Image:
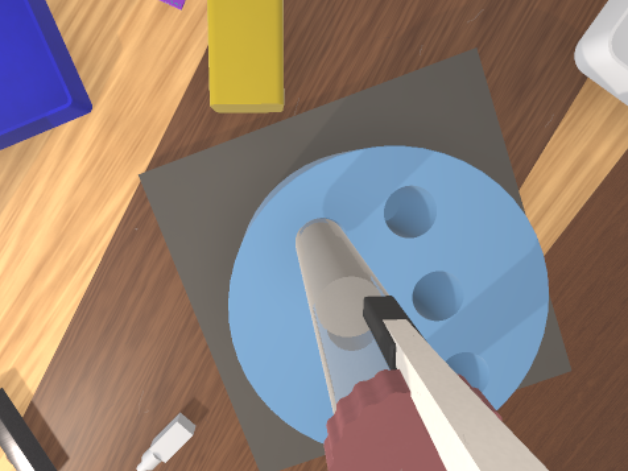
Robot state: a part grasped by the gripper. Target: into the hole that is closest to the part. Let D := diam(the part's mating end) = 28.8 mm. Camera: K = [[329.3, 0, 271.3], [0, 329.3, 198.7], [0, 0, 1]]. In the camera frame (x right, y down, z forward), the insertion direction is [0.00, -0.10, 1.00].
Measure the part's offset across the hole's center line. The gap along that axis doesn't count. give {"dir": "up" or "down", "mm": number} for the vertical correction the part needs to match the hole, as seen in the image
{"dir": "down", "mm": 4.1}
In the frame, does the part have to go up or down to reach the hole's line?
It has to go down in the frame.
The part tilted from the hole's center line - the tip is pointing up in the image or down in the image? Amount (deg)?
Up, 6°
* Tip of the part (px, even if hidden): (319, 241)
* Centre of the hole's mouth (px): (322, 243)
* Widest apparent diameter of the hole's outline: 53 px
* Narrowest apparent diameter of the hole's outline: 51 px
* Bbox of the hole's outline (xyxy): [296, 217, 348, 269]
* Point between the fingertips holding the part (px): (375, 363)
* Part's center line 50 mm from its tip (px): (337, 281)
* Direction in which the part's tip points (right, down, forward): [-0.01, -0.21, 0.98]
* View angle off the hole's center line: 16°
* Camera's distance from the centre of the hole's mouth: 20.7 cm
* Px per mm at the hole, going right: 1.6
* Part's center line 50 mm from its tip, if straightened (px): (337, 268)
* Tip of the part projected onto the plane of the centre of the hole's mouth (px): (316, 237)
